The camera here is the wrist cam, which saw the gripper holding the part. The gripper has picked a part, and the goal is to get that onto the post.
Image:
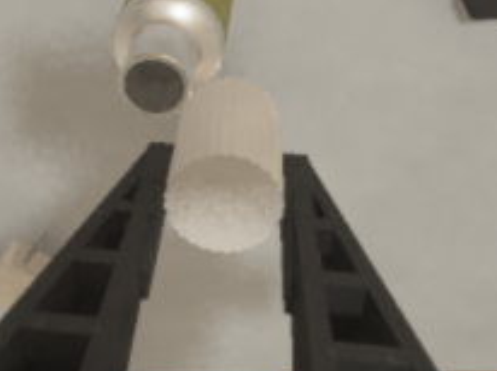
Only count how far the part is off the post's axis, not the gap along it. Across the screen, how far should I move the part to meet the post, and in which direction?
18.6 mm to the left
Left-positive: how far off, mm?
-18.6 mm
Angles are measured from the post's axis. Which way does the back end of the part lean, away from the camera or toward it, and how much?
Toward the camera, 4 degrees.
